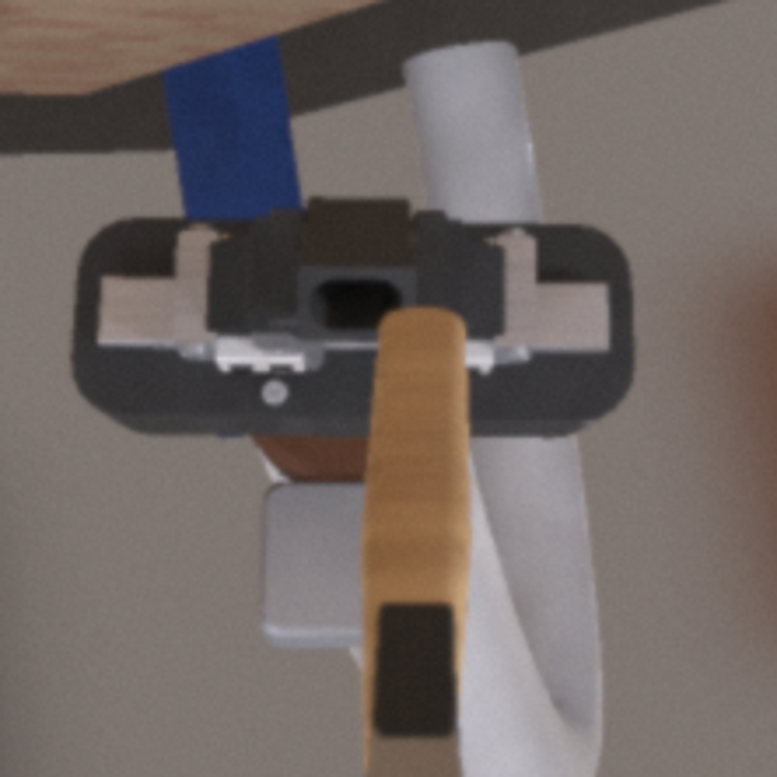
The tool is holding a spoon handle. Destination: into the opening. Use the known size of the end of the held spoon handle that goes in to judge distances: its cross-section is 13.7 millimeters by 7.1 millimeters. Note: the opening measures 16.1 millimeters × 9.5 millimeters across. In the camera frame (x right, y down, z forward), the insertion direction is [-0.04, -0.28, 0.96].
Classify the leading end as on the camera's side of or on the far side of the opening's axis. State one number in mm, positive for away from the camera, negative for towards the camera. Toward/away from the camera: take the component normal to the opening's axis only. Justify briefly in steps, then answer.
Leading end at [422, 320], opening at [357, 304]
Gap along the axis ≈ 7.9 mm
Pushed straight in, it lands at [420, 301]
Its miss has a component of 0.2 px towards the camera
Scale that way ≈ 5.54 px/mm
Offset = 0.2 / 5.54 = 0.0 mm
So: 0.0
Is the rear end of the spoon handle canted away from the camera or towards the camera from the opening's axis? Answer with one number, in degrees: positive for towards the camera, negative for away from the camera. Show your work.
If it were straight, the spoon handle would be seen about 23° from end-on
It's seen about 26° from end-on
Its rear end leans 26 - 23 = 3° away from the camera, so its leading end points towards the camera
So: -3
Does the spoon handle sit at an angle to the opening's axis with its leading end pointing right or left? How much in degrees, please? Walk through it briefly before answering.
Leading end at [422, 320]
50 mm back along its center line: [417, 486]
If it were straight, that would be at [437, 468]
The difference has a component of 20.3 px left
At about 7.68 px/mm, that's 20.3 / 7.68 = 2.6 mm
Its rear end leans asin(2.6 / 50) = 3° that way, so its leading end points right
So: 3 degrees right
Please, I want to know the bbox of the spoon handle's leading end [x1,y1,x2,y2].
[397, 308, 447, 331]
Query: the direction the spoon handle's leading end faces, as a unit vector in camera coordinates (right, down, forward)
[0.01, -0.33, 0.94]
